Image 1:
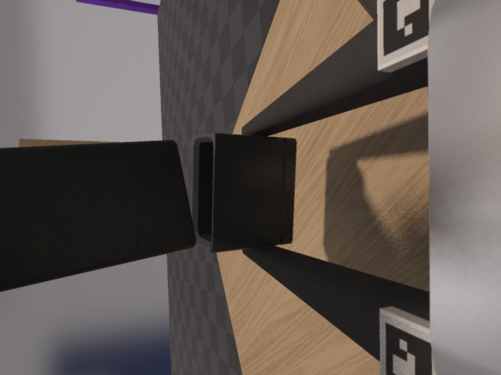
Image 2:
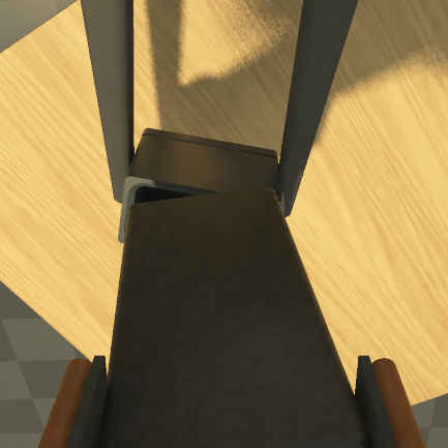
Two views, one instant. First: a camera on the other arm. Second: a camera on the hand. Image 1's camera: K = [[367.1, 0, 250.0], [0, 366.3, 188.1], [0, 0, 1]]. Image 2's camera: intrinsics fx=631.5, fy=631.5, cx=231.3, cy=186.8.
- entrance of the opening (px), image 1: x=202, y=191
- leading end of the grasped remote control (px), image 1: x=179, y=195
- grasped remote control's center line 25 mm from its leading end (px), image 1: x=114, y=204
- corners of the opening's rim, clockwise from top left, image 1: x=195, y=142, x=211, y=141, x=209, y=244, x=193, y=235
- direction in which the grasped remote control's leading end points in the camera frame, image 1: [0.82, -0.12, 0.56]
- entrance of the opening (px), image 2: x=200, y=223
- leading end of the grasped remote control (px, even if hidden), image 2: x=204, y=218
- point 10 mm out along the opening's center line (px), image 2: x=198, y=239
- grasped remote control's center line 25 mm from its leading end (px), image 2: x=209, y=262
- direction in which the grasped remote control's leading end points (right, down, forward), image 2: [-0.10, -0.40, 0.91]
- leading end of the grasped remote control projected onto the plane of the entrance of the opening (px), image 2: x=206, y=197
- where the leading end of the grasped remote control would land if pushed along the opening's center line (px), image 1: x=211, y=194
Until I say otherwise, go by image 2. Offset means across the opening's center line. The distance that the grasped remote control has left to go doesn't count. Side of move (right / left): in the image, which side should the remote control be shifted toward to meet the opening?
Left
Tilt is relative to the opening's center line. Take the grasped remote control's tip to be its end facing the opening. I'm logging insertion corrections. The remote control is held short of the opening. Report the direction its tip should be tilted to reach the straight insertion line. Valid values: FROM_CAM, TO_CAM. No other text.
TO_CAM
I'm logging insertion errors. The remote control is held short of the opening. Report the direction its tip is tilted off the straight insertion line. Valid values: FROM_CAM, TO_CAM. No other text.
FROM_CAM
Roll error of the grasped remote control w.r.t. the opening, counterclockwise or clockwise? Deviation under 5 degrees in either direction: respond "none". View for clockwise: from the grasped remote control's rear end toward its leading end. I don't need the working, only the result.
counterclockwise
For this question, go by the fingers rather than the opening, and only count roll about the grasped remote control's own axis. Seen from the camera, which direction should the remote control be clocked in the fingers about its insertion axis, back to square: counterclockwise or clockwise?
clockwise
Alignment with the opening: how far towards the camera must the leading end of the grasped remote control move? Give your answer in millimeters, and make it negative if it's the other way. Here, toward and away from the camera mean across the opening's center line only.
-9
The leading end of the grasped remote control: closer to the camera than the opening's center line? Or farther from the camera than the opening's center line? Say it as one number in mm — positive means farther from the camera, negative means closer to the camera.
-9
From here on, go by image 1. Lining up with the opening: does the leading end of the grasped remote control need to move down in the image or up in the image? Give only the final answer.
up
